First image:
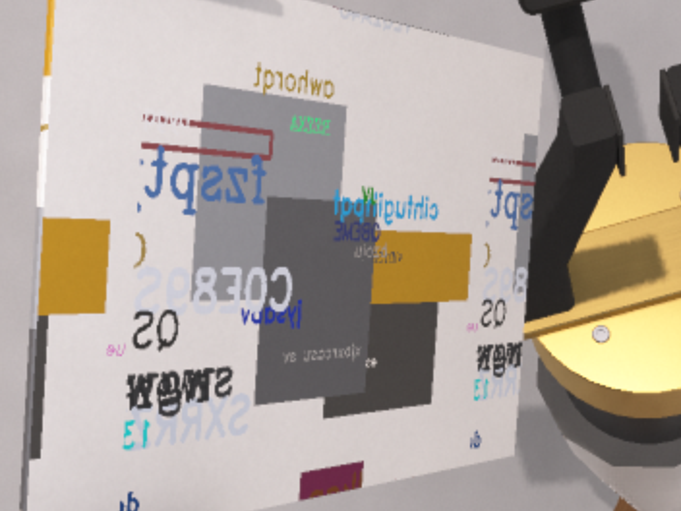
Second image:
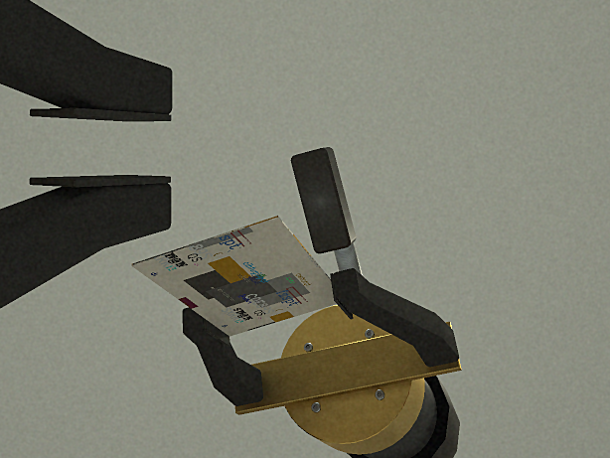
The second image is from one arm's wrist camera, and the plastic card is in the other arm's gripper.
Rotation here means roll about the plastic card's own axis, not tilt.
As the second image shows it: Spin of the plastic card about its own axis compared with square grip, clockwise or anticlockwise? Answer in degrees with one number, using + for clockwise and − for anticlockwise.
-4
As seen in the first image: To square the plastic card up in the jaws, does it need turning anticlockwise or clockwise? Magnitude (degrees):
Anticlockwise, 4°
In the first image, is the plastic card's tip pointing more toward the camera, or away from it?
Away
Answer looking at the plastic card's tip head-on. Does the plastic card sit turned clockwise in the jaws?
No
